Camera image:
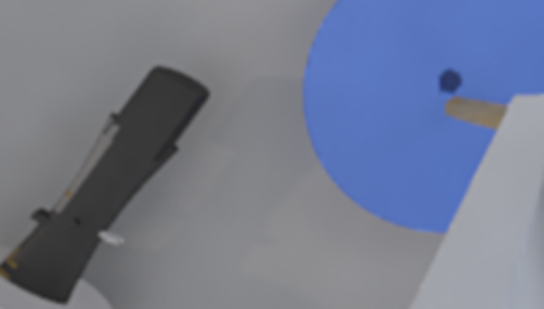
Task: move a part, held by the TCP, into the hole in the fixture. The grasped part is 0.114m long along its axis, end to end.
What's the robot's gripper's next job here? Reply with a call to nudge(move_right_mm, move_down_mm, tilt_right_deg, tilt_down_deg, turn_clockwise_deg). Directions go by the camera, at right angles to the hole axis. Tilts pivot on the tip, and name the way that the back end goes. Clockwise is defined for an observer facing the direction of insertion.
nudge(-1.0, -5.1, -20, 3, -6)

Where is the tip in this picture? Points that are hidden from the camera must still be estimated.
[454, 107]

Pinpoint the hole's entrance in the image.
[450, 82]

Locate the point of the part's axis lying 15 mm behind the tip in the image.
[478, 112]

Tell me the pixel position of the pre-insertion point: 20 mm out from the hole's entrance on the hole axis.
[444, 94]

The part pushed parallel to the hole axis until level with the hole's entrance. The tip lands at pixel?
[454, 106]
